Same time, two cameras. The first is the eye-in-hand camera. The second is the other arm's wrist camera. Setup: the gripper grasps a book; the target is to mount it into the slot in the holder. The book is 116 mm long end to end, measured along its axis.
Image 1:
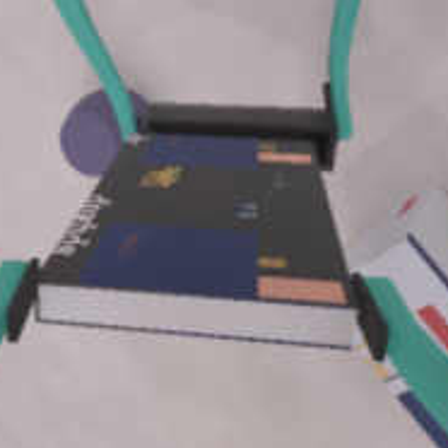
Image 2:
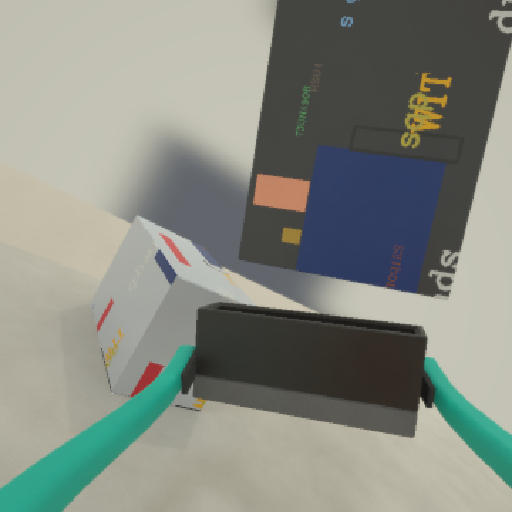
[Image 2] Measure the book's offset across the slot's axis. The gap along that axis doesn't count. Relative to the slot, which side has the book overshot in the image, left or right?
Right

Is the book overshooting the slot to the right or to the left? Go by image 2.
right

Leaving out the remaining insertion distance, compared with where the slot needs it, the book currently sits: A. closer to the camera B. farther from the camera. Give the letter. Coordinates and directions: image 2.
A

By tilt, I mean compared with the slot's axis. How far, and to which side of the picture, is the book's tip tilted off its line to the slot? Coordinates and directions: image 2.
5° to the left
